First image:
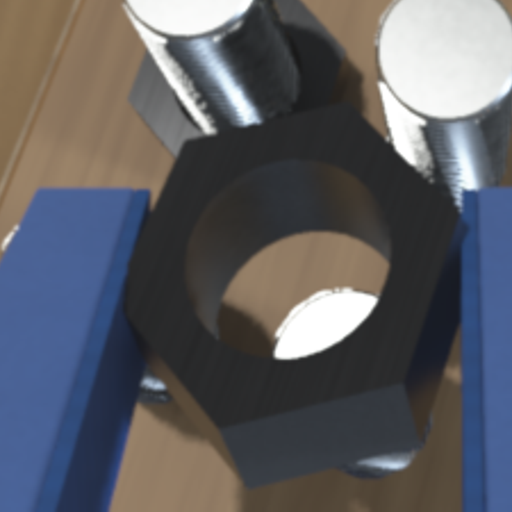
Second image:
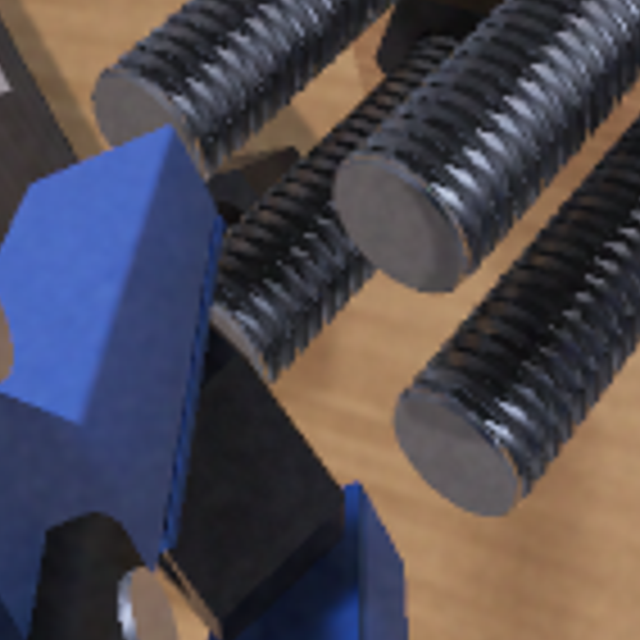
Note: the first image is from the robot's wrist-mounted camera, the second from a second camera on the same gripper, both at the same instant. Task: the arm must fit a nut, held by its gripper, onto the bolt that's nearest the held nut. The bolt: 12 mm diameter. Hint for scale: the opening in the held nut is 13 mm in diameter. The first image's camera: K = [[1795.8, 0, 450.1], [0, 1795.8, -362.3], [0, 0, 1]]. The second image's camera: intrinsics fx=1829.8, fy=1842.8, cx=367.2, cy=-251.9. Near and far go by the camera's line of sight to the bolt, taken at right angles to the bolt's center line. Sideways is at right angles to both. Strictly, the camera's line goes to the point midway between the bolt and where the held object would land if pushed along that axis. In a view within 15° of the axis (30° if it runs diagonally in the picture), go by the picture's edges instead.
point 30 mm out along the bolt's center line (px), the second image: (94,552)
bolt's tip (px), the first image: (347,371)
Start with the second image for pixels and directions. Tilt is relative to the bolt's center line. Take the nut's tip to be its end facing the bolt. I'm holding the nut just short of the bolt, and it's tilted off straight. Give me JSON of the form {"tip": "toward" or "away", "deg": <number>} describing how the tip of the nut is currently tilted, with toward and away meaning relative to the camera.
{"tip": "toward", "deg": 18}
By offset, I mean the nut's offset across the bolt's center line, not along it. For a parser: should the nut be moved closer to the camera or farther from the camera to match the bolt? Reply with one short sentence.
It should be moved closer to the camera.
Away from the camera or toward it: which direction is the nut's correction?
Toward the camera.
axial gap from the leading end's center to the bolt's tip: 15.3 mm
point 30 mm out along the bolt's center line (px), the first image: (320,329)
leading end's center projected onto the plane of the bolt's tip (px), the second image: (388,247)
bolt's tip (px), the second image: (395,229)
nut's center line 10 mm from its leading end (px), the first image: (288,256)
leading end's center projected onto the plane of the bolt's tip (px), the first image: (325,346)
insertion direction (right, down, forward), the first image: [0.00, 0.45, 0.89]
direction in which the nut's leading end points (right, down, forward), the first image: [0.09, 0.70, 0.71]
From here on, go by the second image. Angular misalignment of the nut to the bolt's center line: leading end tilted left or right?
right
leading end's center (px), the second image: (248,398)
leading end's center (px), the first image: (311,324)
